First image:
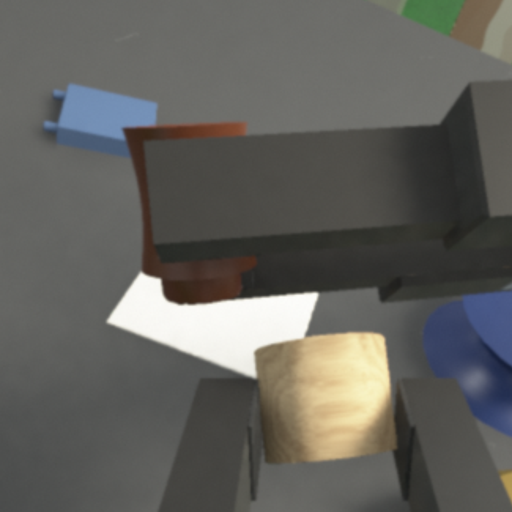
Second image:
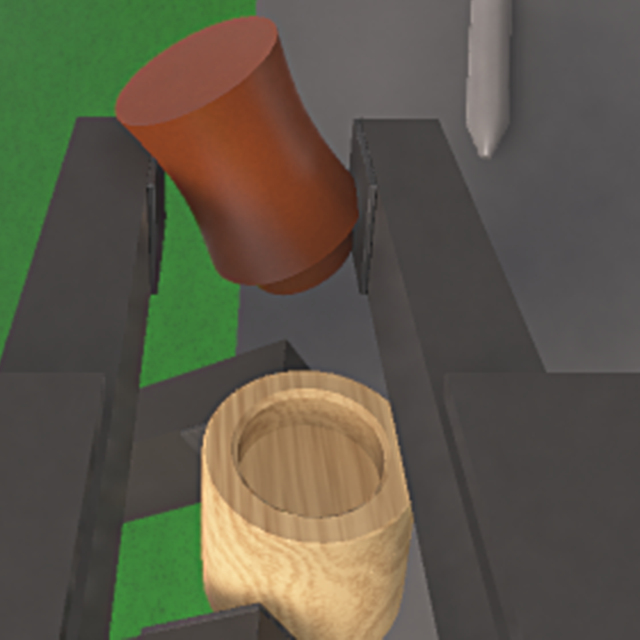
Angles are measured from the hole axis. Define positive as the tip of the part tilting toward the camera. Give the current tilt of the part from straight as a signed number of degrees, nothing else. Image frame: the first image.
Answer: -27

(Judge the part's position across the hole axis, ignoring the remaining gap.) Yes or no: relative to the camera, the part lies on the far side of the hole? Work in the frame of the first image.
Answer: No

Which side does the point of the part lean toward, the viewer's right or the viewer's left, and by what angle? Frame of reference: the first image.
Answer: The viewer's left, 2°

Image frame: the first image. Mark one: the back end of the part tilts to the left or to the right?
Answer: right

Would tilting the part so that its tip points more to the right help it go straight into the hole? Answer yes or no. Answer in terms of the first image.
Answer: yes

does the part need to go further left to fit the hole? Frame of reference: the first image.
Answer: no

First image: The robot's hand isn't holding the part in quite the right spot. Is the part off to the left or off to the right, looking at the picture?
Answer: It's off to the left.

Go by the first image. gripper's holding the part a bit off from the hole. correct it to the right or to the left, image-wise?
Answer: to the right
